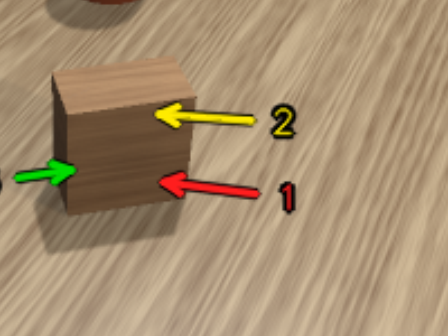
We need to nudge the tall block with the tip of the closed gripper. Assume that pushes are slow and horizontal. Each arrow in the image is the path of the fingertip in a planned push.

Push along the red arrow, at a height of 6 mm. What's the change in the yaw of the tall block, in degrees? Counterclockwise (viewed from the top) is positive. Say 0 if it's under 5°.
0
